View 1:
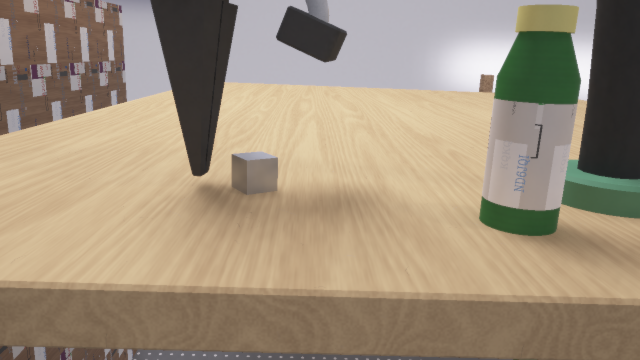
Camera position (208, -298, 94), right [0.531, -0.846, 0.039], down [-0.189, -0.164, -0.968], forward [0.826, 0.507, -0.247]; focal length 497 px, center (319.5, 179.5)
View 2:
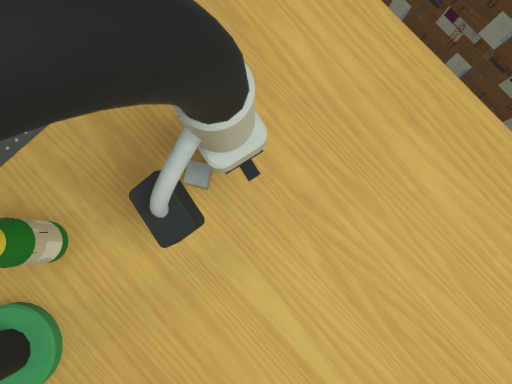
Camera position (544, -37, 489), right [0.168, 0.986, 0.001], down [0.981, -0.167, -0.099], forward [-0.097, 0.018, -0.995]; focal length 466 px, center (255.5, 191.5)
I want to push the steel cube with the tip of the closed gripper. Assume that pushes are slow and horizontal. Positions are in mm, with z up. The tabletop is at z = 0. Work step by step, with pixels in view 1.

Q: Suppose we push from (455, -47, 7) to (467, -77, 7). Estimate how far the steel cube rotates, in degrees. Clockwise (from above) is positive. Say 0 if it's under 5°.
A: Center of mass: (254, 172)
Path: (200, 174) to (244, 177)
The line of the push goes through the center of mass.
That leaves almost no lever to turn it.
Answer: 0
